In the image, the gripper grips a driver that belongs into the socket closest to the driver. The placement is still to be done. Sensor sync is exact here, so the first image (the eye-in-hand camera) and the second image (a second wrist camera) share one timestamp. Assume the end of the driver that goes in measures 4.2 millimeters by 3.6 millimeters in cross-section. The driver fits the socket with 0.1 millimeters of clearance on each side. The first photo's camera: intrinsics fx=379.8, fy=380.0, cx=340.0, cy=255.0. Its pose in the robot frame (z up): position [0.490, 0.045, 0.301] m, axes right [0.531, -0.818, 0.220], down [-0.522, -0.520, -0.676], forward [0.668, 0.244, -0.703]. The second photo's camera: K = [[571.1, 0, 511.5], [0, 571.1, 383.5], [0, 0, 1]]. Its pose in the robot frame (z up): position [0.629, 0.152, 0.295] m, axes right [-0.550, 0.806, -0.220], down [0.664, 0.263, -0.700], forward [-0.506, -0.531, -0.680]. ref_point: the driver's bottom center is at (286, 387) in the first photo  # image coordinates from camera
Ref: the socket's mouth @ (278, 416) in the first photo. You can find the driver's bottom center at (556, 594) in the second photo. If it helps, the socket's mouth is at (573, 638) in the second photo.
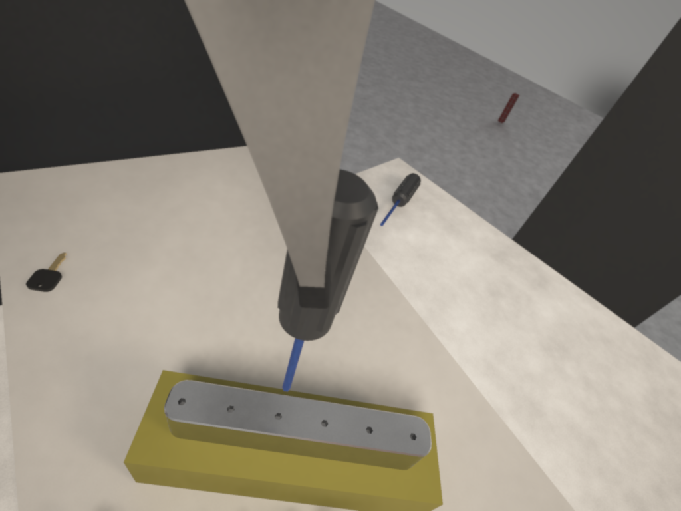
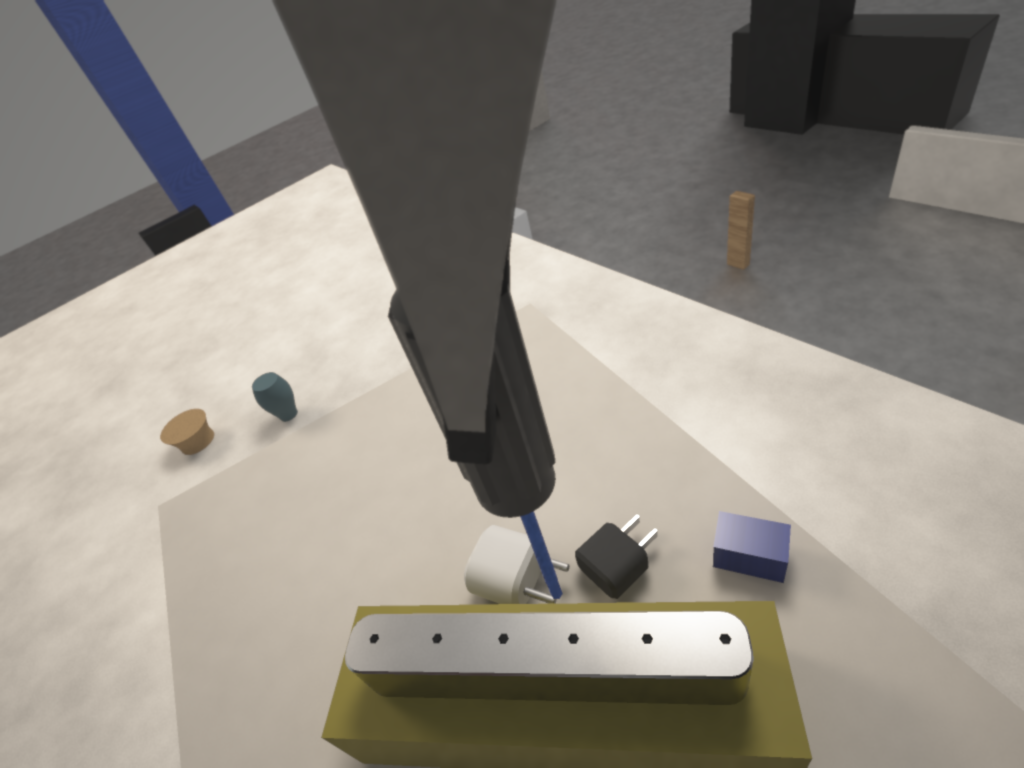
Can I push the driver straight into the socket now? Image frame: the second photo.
Yes. It's lined up and straight, so slide it straight in.

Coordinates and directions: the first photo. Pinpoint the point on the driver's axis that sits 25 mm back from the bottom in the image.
(292, 364)

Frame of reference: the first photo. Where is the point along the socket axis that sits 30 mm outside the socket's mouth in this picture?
(284, 394)

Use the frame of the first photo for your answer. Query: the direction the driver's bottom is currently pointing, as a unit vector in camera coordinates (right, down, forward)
[-0.22, 0.68, 0.70]

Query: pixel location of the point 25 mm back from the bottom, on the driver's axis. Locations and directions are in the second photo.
(543, 557)

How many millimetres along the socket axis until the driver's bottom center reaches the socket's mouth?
38 mm

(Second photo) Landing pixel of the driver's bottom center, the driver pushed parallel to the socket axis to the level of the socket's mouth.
(573, 639)

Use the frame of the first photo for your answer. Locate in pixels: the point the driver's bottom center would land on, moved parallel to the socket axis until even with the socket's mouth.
(278, 416)
